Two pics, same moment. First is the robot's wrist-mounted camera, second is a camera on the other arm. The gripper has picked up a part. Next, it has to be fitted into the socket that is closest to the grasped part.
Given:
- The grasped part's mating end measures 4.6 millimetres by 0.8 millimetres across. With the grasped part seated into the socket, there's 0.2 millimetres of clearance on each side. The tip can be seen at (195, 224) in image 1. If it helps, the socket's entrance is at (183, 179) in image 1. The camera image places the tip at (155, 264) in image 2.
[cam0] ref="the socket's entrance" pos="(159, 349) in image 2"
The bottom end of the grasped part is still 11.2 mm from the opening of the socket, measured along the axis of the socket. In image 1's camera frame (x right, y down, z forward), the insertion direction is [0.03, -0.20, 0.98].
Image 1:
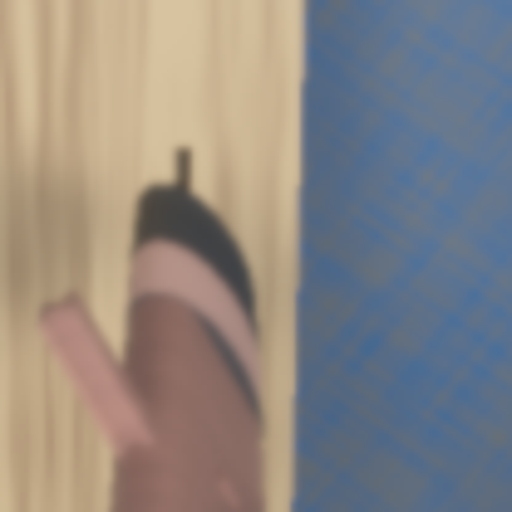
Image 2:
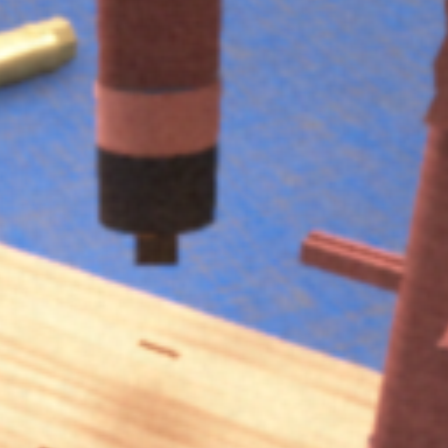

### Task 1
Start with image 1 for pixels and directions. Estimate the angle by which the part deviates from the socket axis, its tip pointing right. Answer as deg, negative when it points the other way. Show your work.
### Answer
Tip at (195, 224)
30 mm back along its center line: (193, 438)
If it were straight, that would be at (241, 438)
The difference has a component of 47.3 px left
At about 18.2 px/mm, that's 47.3 / 18.2 = 2.6 mm
Its tail end leans asin(2.6 / 30) = 5° that way, so its tip points right
Answer: 5

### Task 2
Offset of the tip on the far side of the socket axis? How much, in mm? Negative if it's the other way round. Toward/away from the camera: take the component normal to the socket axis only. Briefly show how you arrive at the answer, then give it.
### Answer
Image 1: tip at (195, 224), socket at (183, 179)
Image 2: tip at (155, 264), socket at (159, 349)
Let g be the gap along the axis, d the offset away from image 1's camera, and s the offset to the right in image 1
s ≈ 0.2 mm
In image 1 it looks 3.2 mm out along the axis: 0.37 g + 0.93 d = 3.2
In image 2 it looks 9.2 mm out along the axis: 0.8 g - 0.14 d + 0.59 s = 9.2
Solving: g = 11.2 mm, d = -1.0 mm
Answer: -1.0

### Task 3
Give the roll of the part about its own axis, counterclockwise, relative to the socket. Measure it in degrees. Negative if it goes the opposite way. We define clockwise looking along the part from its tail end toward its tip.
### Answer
30
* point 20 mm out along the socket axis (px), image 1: (206, 293)
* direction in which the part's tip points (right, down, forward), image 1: [0.12, -0.20, 0.97]
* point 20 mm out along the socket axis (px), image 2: (169, 196)
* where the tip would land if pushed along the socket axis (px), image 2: (151, 346)
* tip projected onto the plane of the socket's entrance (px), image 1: (183, 166)
